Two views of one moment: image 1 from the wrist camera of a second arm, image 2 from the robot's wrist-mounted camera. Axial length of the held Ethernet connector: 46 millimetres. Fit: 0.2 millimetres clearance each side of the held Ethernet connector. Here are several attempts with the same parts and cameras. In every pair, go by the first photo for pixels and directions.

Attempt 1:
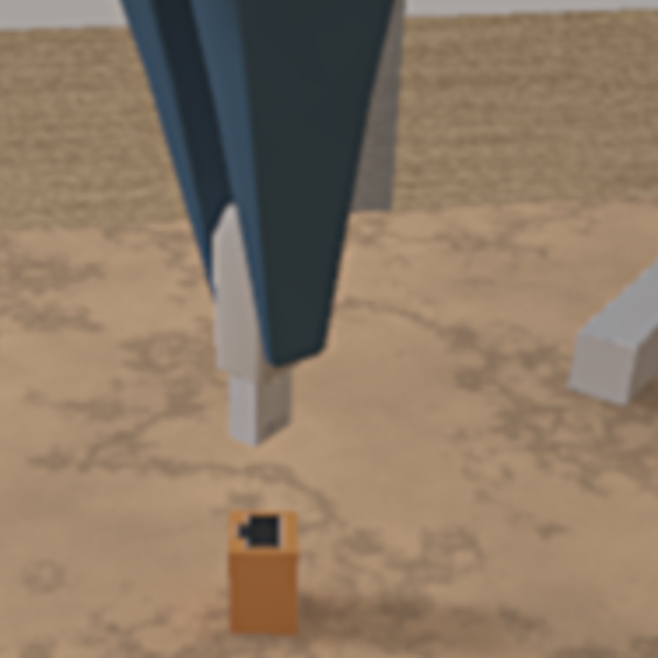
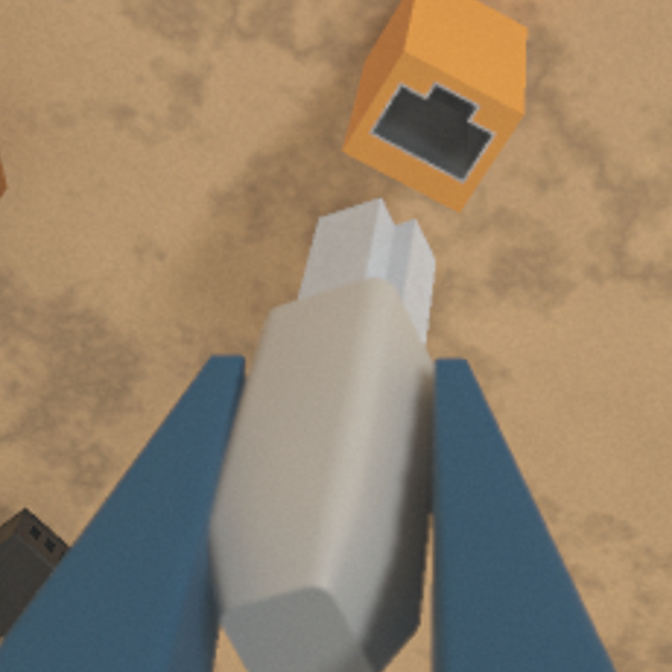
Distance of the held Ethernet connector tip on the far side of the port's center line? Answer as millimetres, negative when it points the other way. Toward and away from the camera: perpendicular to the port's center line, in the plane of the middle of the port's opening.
-4.3

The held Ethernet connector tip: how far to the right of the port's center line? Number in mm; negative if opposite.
-0.3
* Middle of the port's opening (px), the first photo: (263, 531)
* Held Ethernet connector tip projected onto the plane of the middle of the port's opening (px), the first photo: (262, 542)
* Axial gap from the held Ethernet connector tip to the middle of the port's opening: 28.1 mm

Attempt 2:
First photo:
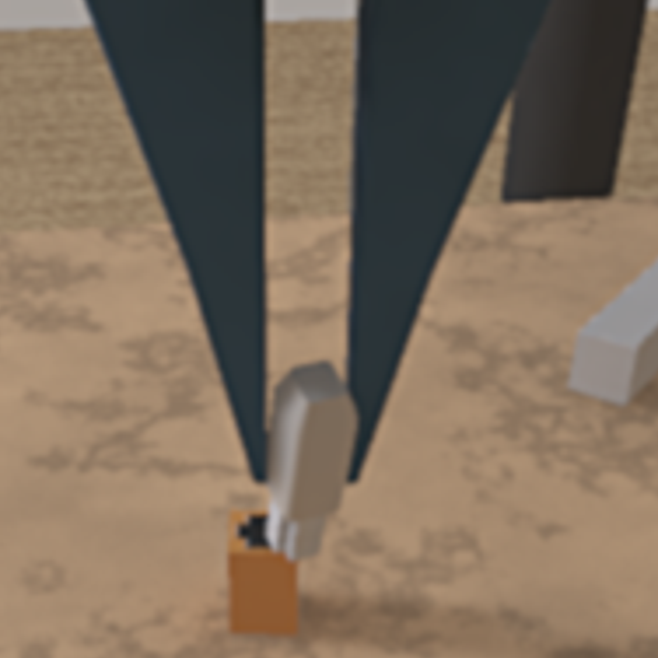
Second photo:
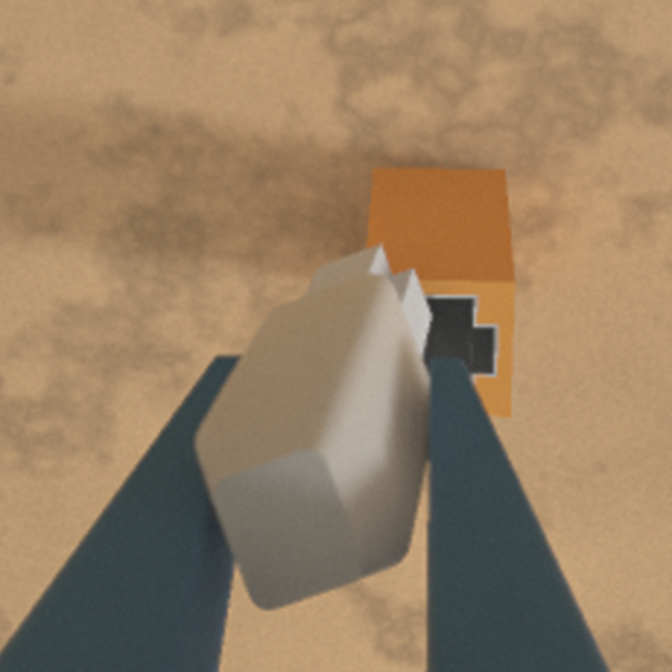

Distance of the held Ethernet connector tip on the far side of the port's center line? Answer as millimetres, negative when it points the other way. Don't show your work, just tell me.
-6.1

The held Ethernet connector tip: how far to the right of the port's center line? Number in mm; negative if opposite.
6.8
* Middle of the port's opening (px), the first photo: (263, 531)
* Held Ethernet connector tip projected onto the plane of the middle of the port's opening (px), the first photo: (294, 548)
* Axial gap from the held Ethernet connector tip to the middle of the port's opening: 2.7 mm

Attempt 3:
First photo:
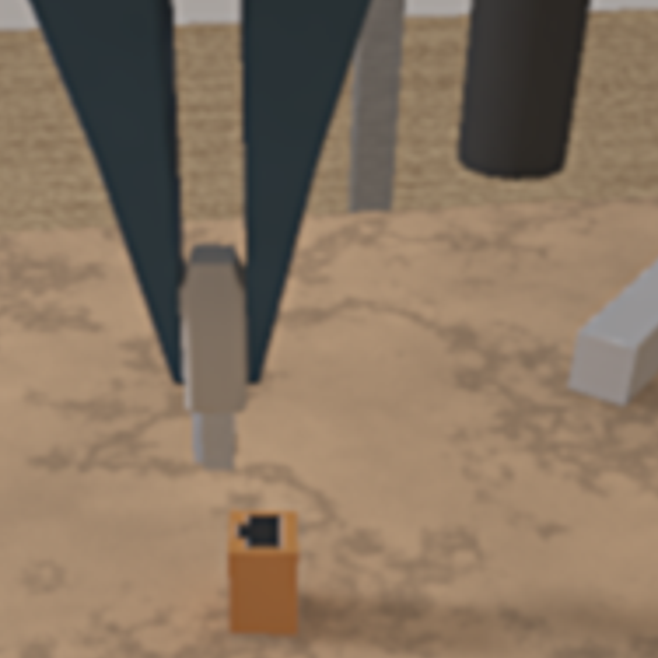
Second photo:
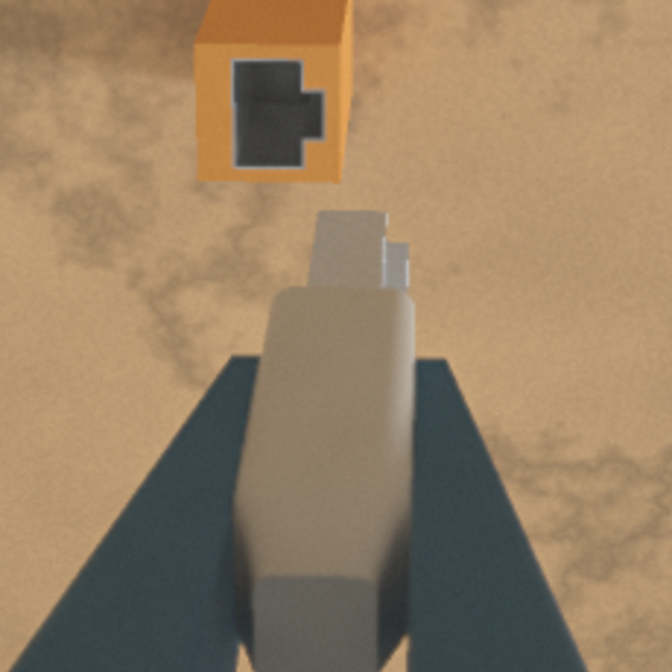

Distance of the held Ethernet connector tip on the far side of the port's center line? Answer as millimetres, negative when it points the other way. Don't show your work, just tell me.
9.6

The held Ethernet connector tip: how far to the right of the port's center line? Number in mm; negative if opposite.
-9.1
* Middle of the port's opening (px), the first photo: (263, 531)
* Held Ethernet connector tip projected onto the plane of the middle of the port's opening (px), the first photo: (221, 506)
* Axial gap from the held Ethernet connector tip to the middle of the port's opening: 13.1 mm

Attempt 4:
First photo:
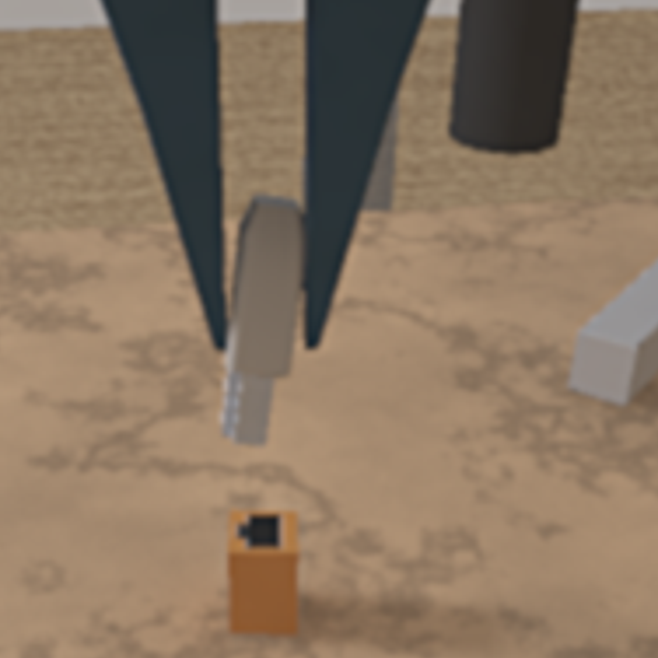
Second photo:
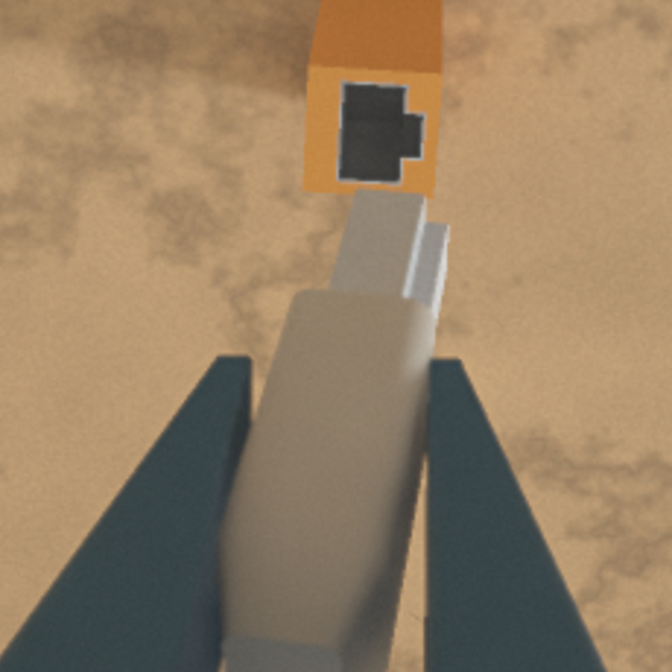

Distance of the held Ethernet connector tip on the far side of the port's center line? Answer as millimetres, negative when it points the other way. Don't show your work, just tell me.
-2.2

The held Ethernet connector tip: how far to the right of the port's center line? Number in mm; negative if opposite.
-2.9
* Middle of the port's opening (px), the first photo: (263, 531)
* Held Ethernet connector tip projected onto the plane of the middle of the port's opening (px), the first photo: (250, 537)
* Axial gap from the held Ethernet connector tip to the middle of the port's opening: 25.9 mm
